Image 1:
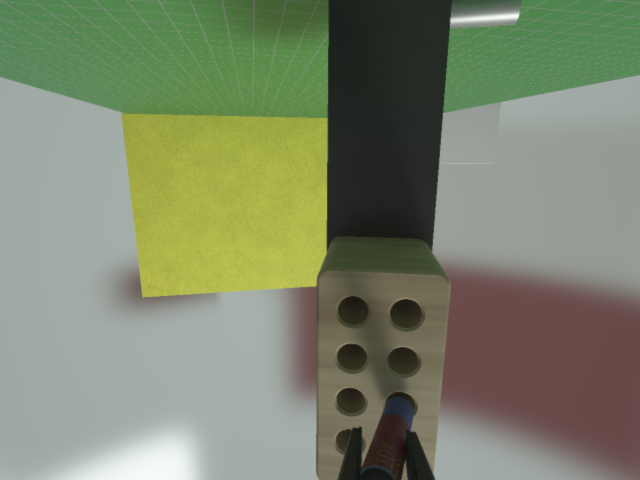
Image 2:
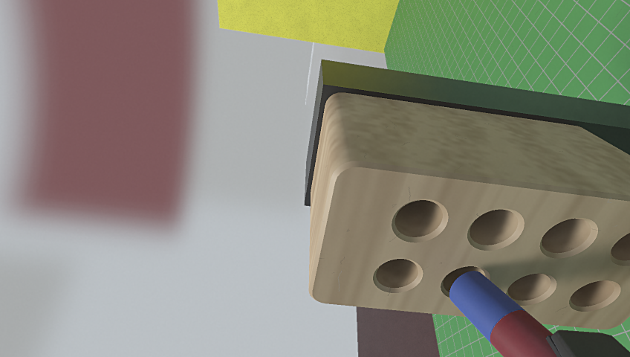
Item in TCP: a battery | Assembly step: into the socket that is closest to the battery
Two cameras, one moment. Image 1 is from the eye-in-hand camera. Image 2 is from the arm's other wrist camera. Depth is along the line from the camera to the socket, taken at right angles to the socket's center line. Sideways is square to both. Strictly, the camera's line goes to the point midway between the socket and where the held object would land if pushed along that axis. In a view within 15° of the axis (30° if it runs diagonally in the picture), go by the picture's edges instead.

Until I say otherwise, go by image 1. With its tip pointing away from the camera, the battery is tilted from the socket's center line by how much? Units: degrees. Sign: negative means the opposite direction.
16
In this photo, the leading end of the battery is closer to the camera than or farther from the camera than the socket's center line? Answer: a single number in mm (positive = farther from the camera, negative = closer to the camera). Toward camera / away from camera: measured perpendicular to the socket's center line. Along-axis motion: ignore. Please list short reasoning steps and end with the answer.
Image 1: tip at (399, 410), socket at (400, 406)
Image 2: tip at (466, 287), socket at (465, 283)
Let g be the gap along the axis, d the offset away from image 1's camera, and s the offset to the right in image 1
s ≈ -0.6 mm
In image 1 it looks 1.5 mm out along the axis: 0.62 g + 0.78 d = 1.5
In image 2 it looks 0.9 mm out along the axis: 0.8 g - 0.29 d + 0.52 s = 0.9
Solving: g = 1.7 mm, d = 0.6 mm
Final answer: 0.6
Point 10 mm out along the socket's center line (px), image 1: (402, 426)
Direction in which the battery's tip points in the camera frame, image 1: [0.33, 0.02, 0.94]
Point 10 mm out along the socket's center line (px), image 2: (481, 317)
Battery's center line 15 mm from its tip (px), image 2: (513, 331)
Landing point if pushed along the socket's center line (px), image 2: (463, 282)
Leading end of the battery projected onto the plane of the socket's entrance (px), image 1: (398, 407)
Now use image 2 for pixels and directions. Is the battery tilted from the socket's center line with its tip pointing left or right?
Left
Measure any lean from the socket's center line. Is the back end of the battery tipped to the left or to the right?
right
